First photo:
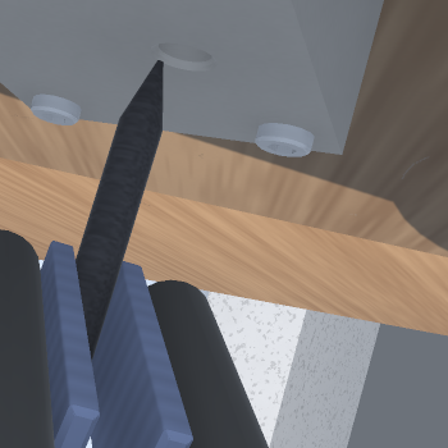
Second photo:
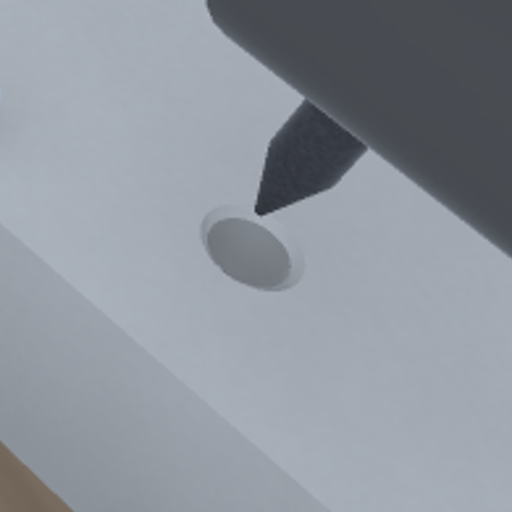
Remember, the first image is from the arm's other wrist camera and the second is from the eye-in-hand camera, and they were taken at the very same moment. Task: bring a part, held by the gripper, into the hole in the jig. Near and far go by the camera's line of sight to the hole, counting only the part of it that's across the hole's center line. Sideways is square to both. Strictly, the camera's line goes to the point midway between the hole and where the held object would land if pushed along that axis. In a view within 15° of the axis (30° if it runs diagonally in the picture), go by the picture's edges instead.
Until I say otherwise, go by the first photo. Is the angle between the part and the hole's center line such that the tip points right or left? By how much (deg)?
right, 2°

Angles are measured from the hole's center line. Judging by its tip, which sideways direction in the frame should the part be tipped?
Left
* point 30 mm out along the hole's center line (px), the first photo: (101, 360)

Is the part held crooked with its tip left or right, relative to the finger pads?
right

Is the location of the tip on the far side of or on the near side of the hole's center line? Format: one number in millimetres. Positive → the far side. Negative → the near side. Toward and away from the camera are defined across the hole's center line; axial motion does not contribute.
2.1

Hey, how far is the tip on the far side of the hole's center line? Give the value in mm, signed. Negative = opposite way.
2.1

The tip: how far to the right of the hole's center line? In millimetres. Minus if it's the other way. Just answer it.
-2.0

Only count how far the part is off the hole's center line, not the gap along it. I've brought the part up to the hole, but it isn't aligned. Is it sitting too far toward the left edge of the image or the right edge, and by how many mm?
The left edge, 2.0 mm

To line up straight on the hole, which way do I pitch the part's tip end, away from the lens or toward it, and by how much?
Toward the lens, 3°

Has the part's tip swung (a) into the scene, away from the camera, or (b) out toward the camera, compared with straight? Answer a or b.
a
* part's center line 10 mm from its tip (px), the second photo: (328, 133)
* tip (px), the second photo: (259, 211)
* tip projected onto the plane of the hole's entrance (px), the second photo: (258, 213)
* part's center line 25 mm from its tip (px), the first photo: (85, 304)
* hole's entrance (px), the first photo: (183, 57)
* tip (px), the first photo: (160, 61)
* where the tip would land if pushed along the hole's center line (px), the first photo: (160, 60)
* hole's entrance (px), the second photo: (252, 247)
